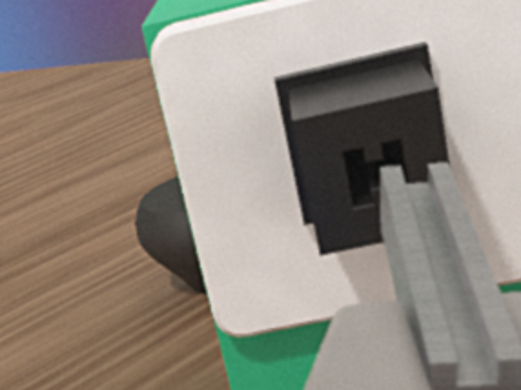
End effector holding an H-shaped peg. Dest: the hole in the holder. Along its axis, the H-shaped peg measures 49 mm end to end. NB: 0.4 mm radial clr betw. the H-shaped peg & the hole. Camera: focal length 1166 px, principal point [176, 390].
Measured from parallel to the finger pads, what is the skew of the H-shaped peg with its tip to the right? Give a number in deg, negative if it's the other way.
1
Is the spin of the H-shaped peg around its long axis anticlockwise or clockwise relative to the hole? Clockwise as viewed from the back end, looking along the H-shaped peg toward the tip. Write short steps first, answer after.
Across its tip, its midline runs from [380, 198] to [447, 194]
Matched to the hole, that would run from [381, 203] to [447, 189]
So it's rolled about 8° clockwise
Final answer: clockwise
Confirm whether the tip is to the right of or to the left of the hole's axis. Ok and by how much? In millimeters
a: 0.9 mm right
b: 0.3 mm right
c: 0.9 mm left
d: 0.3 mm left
a
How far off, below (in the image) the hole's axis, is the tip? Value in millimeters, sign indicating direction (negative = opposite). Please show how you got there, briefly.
Tip at [414, 196], hole at [377, 174]
Gap along the axis ≈ 33.3 mm
Pushed straight in, it lands at [386, 135]
Its miss has a component of 39.6 px toward the top of the picture
Scale that way ≈ 6.69 px/mm
Offset = 39.6 / 6.69 = 5.9 mm
Final answer: -5.9
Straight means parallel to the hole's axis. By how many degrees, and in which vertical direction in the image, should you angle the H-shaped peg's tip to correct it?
5° down
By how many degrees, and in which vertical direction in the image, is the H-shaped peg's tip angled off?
5° up
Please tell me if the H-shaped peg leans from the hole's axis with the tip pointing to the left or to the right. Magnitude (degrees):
0°
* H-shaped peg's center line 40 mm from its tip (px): [461, 351]
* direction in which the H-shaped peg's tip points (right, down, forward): [0.07, -0.50, 0.86]
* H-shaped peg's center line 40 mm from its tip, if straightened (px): [467, 316]
